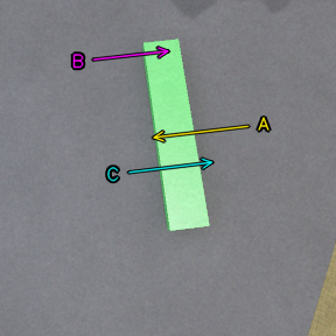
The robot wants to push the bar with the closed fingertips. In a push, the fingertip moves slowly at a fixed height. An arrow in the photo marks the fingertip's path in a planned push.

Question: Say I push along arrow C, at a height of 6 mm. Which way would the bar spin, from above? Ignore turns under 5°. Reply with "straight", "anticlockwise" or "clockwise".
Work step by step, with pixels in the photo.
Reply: The push goes from (128, 172) to (211, 162).
In the photo, it goes mostly right.
The center of mass is at (173, 131).
The push's line passes below the center of mass.
Pushing right, below the center of mass, turns it counterclockwise.
Answer: anticlockwise
